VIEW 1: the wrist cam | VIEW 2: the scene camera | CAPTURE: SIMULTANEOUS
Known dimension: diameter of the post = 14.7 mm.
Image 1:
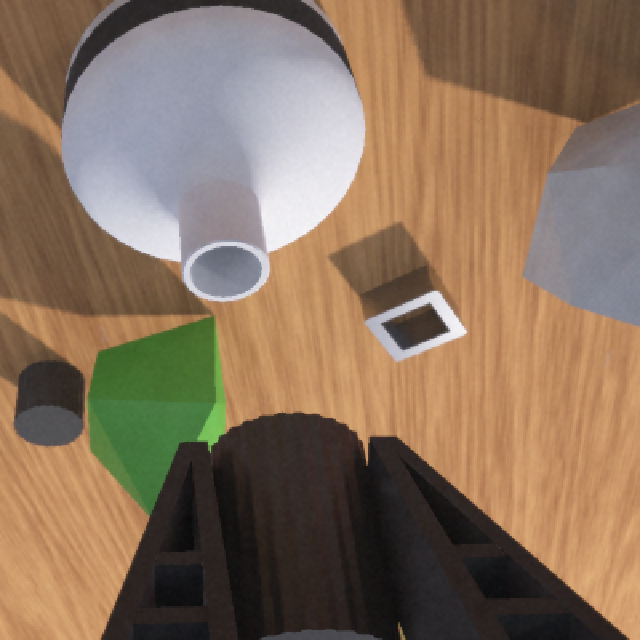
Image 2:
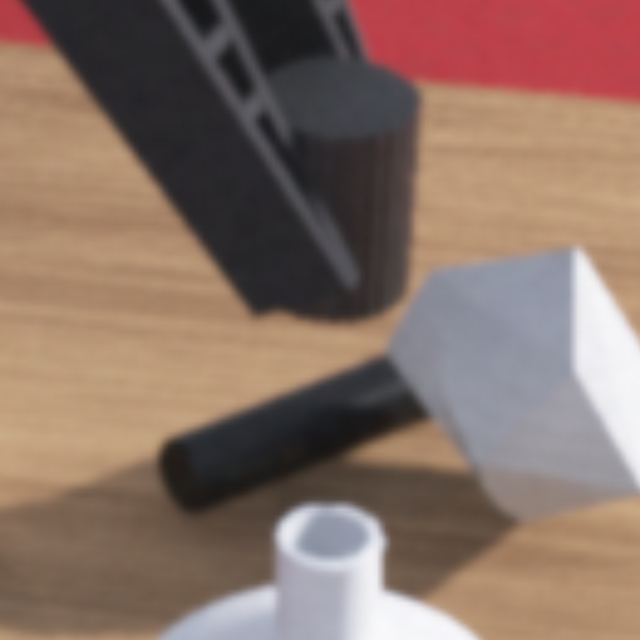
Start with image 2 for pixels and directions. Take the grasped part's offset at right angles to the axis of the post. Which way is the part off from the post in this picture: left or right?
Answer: left
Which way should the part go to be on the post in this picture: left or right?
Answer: right
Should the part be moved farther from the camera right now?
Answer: No
